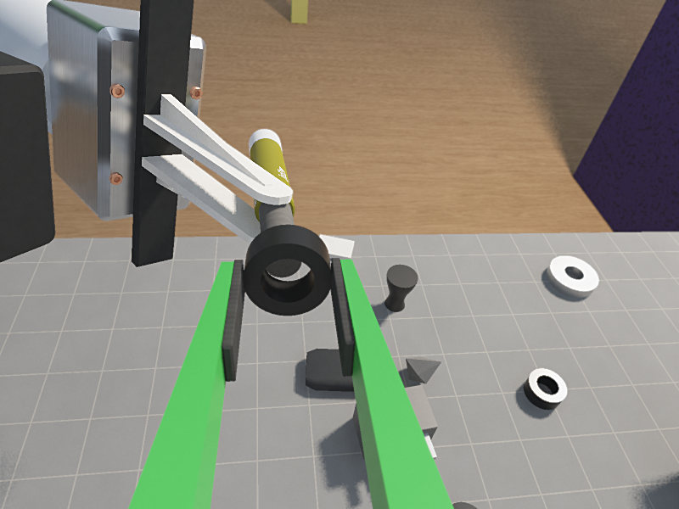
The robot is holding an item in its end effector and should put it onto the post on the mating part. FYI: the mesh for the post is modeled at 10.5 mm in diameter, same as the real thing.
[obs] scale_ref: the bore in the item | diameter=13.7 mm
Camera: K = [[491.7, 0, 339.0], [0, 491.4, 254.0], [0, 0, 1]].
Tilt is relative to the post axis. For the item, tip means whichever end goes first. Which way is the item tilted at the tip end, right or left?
Right
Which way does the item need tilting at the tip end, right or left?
Left
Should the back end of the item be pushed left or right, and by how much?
Right, 6°
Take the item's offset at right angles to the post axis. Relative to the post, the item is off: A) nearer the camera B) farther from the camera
A
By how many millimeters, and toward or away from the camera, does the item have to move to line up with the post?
1 mm away from the camera.
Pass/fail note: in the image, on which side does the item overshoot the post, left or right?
Right
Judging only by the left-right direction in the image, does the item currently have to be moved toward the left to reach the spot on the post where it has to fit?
Yes
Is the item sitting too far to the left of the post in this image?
No
